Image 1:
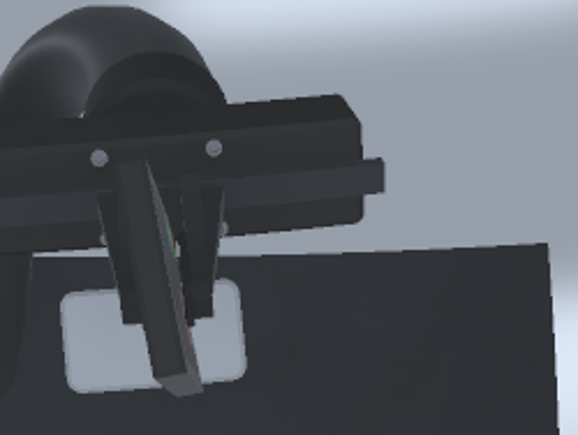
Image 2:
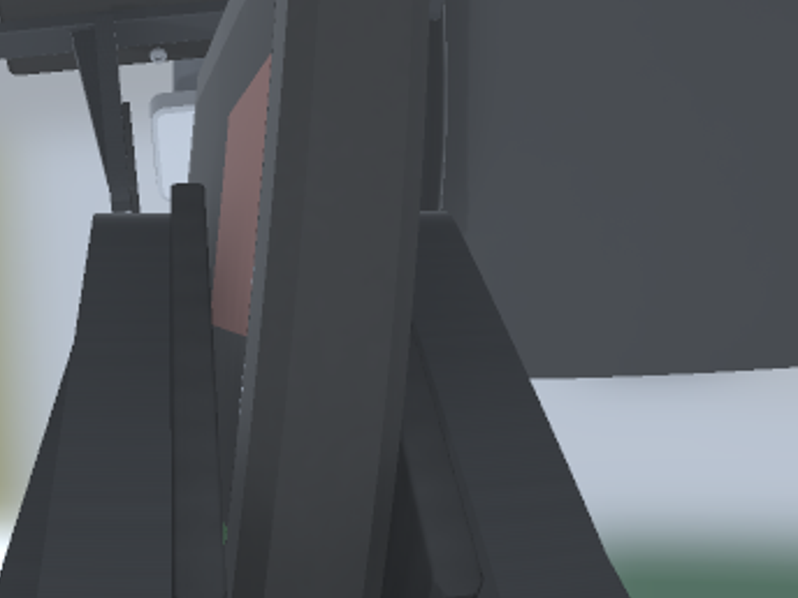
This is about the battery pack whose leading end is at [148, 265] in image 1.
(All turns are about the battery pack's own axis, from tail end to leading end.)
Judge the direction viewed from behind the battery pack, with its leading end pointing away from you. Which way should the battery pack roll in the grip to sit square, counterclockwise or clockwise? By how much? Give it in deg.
Counterclockwise, 6°
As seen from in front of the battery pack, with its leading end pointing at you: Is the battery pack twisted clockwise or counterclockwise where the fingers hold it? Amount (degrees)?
Counterclockwise, 6°
